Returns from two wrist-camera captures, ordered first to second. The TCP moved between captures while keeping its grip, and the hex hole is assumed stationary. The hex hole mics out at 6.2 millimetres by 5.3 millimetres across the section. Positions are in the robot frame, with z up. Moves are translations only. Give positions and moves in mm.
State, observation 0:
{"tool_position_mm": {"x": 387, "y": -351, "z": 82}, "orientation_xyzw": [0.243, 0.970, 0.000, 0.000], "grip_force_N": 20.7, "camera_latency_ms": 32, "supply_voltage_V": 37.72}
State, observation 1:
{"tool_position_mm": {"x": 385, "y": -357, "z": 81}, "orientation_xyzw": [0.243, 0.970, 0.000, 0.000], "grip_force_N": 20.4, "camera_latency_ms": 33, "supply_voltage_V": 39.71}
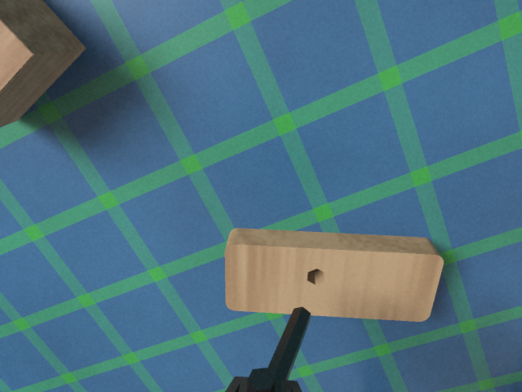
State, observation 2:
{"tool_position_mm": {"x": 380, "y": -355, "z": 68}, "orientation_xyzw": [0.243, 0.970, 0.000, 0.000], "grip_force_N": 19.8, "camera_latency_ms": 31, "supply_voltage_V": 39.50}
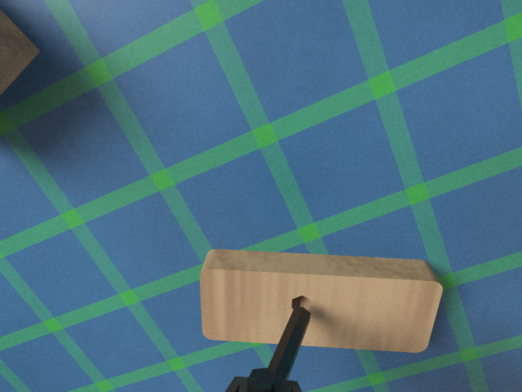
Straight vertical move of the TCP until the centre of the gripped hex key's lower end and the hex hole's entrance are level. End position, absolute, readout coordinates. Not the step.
{"x": 380, "y": -355, "z": 64}
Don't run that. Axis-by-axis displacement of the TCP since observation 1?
{"x": -5, "y": 2, "z": -13}
